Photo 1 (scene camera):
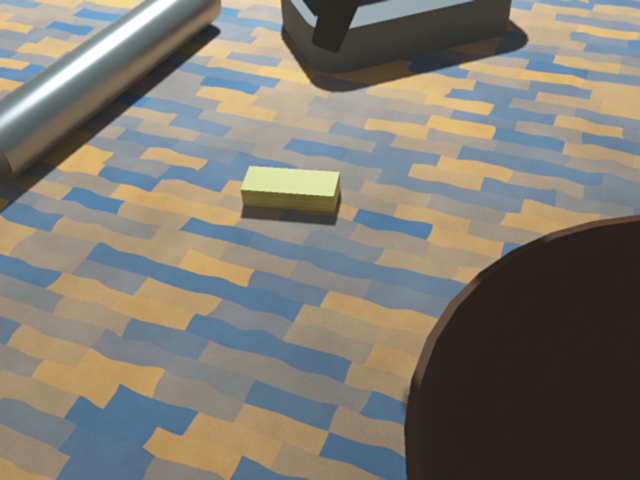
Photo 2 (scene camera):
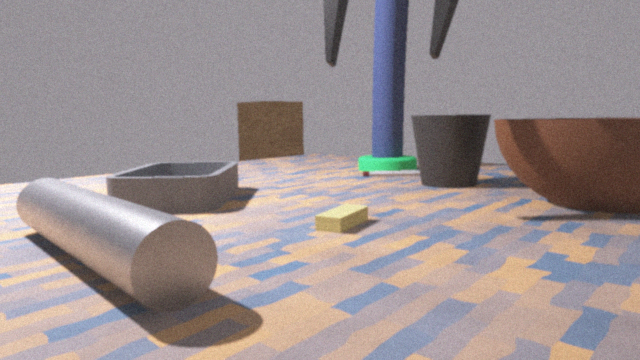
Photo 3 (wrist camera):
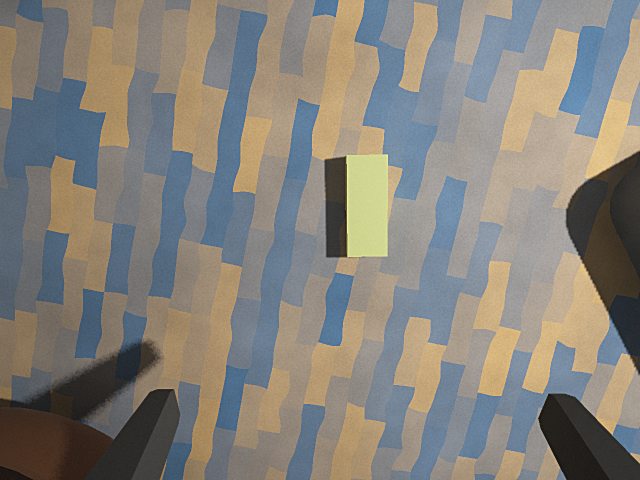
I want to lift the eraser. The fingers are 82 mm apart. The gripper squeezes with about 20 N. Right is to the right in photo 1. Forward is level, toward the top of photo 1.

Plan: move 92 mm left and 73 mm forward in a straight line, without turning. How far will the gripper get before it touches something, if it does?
All the way
